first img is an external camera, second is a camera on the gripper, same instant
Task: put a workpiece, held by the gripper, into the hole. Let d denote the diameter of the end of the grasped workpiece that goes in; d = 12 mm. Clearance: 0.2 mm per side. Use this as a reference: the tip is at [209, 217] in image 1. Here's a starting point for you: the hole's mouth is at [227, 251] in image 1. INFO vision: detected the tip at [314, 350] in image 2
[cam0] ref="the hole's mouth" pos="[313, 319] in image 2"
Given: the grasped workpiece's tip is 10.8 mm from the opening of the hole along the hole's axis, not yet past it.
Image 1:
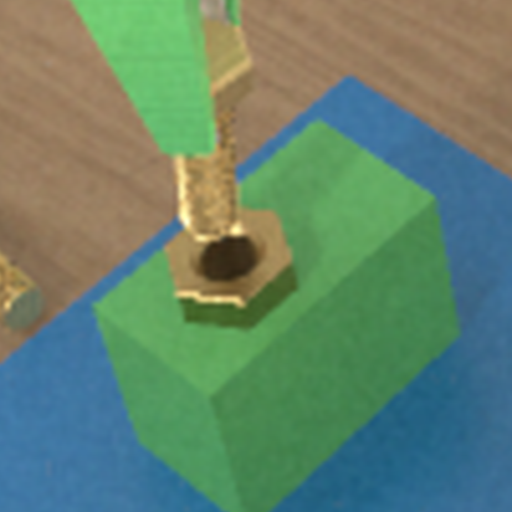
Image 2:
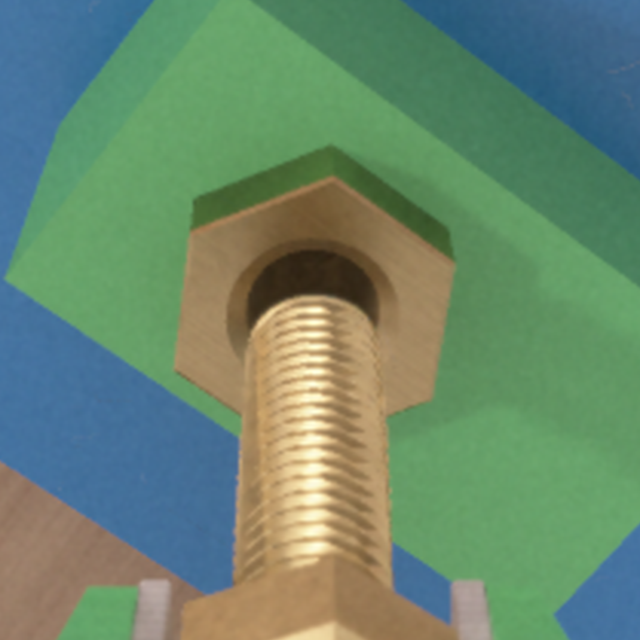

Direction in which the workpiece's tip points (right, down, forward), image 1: [-0.02, 0.72, 0.70]
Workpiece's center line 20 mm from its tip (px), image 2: [313, 486]
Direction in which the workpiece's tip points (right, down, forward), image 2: [0.01, -0.49, 0.87]
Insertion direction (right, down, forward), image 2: [0.00, -0.37, 0.93]
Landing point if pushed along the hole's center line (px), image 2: [313, 301]
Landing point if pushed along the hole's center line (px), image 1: [219, 251]
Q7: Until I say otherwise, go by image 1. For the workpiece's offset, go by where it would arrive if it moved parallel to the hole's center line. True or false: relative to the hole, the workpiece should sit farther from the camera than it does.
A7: False
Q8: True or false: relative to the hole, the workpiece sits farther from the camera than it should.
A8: True
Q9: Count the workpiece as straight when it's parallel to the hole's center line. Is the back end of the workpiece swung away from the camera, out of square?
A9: No
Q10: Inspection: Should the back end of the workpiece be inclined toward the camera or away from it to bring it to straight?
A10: The back end should be inclined 3° away from the camera.
